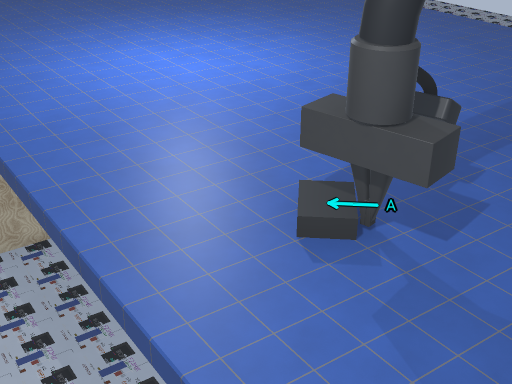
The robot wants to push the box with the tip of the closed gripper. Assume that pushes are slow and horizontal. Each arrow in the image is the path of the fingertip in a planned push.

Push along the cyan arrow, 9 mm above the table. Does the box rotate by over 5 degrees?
Yes

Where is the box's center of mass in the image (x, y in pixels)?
[326, 208]
